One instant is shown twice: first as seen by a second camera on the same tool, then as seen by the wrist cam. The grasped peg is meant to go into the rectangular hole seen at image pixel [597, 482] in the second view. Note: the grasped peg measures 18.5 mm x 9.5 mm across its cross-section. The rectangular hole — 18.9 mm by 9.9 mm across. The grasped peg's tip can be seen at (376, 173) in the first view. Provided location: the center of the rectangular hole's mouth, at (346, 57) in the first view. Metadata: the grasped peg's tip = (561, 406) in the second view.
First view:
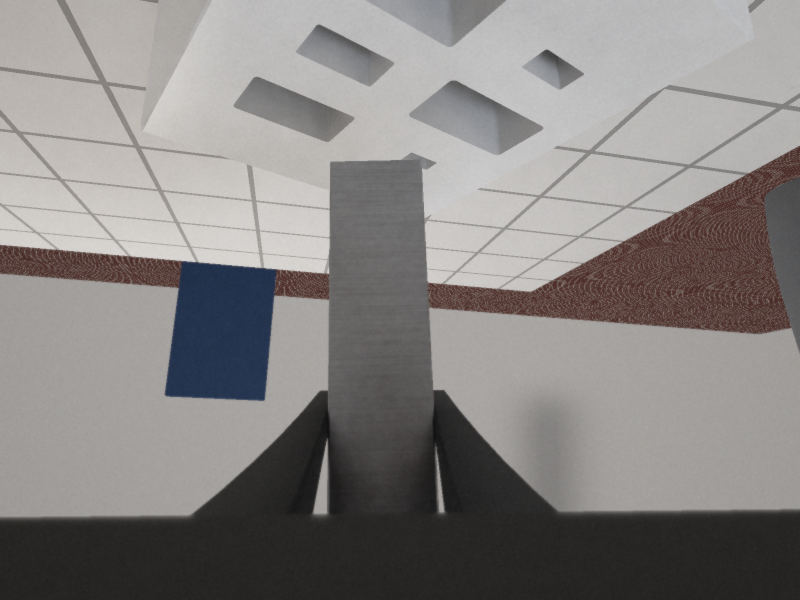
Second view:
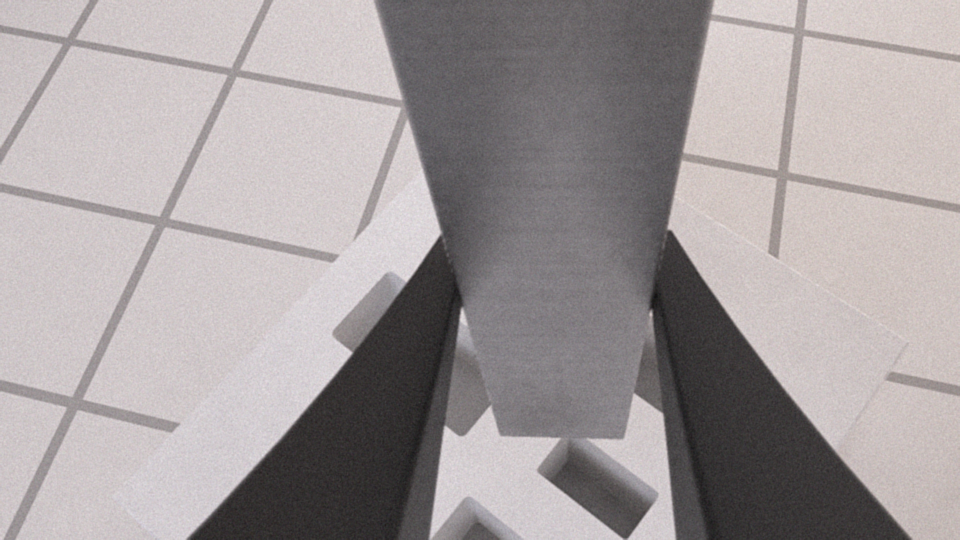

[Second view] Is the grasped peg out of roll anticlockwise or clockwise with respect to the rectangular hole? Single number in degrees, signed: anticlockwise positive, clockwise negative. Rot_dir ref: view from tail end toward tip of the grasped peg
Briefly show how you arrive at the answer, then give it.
Across its tip, its midline runs from (499, 405) to (624, 407)
Matched to the rectangular hole, that would run from (513, 370) to (612, 444)
So it's rolled about 36° anticlockwise
Answer: 36
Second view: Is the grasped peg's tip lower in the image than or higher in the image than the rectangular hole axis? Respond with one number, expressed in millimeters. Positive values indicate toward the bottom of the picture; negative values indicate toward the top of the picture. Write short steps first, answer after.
Tip at (561, 406), rectangular hole at (597, 482)
Gap along the axis ≈ 24.2 mm
Pushed straight in, it lands at (560, 449)
Its miss has a component of 34.0 px toward the top of the picture
Scale that way ≈ 5.82 px/mm
Offset = 34.0 / 5.82 = 5.8 mm
Answer: -5.8
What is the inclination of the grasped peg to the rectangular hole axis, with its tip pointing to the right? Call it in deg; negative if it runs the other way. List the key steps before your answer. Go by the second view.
Tip at (561, 406)
50 mm back along its center line: (556, 269)
If it were straight, that would be at (568, 256)
The difference has a component of 12.1 px to the left
At about 9.98 px/mm, that's 12.1 / 9.98 = 1.2 mm
Its tail end leans asin(1.2 / 50) = 1° that way, so its tip points to the right
Answer: 1
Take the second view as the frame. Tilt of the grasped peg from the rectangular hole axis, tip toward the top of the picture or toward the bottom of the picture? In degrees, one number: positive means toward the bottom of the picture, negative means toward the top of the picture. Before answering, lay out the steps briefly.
Tip at (561, 406)
50 mm back along its center line: (556, 269)
If it were straight, that would be at (568, 256)
The difference has a component of 12.5 px toward the bottom of the picture
At about 8.94 px/mm, that's 12.5 / 8.94 = 1.4 mm
Its tail end leans asin(1.4 / 50) = 2° that way, so its tip points toward the top of the picture
Answer: -2
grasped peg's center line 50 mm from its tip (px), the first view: (381, 416)
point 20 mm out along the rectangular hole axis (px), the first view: (344, 140)
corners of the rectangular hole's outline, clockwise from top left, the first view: (318, 23), (395, 63), (369, 87), (294, 52)
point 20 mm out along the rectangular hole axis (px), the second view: (603, 451)
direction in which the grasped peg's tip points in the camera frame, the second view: [0.09, 0.40, 0.91]
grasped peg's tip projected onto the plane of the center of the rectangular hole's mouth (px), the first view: (376, 75)
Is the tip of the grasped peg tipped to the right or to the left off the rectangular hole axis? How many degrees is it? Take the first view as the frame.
left, 1°
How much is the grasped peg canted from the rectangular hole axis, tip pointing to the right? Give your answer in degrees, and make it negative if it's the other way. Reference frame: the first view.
-1
